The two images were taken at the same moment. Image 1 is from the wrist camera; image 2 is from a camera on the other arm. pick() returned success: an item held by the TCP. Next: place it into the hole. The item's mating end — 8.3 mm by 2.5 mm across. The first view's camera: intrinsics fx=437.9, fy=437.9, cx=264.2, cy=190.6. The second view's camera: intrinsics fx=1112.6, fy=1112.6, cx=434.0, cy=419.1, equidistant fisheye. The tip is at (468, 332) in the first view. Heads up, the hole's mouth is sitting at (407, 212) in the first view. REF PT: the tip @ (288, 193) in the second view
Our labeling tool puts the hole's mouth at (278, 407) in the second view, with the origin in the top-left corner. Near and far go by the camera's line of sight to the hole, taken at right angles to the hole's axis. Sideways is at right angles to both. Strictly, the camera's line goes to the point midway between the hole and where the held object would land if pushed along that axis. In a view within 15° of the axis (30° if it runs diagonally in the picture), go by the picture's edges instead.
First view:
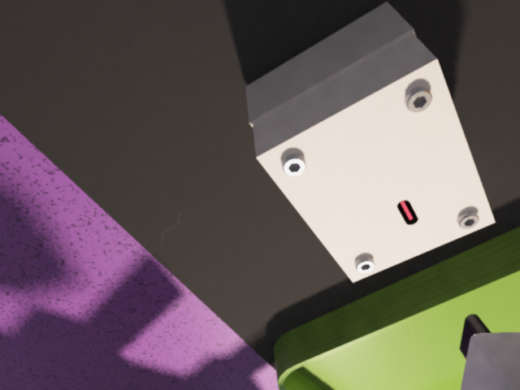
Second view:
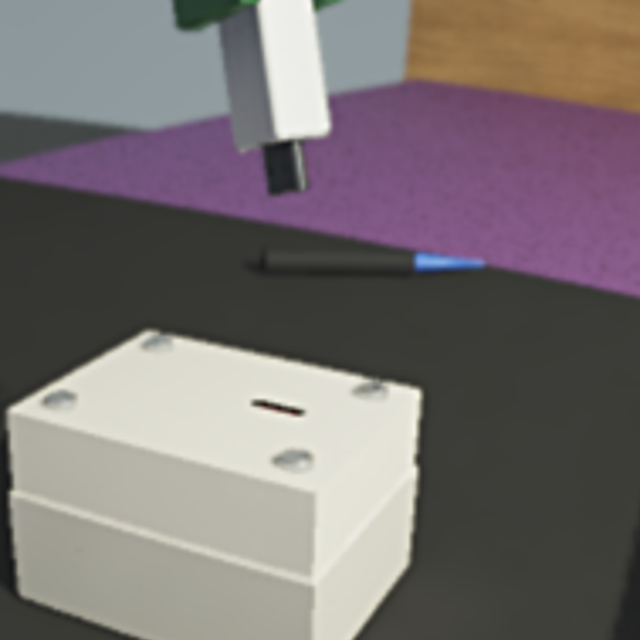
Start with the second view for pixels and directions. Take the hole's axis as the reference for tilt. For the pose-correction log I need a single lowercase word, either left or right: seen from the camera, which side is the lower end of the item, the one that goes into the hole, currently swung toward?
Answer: right

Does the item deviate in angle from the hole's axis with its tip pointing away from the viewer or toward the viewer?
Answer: toward

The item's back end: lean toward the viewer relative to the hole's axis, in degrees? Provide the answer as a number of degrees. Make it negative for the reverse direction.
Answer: -14

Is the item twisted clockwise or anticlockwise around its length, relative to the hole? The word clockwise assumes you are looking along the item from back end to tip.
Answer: clockwise

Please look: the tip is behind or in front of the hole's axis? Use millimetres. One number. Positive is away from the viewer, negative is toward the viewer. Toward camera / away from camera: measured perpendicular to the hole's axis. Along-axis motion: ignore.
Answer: +0.2
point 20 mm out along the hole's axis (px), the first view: (442, 282)
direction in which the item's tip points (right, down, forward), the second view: [0.14, 0.97, 0.19]
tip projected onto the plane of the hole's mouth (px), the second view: (278, 407)
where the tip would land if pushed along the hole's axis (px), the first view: (408, 212)

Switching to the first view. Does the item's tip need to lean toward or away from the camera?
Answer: It needs to lean toward the camera.

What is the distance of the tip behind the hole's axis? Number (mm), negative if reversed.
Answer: -0.1

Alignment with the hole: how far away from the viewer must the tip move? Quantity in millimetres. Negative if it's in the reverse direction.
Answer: +0.1
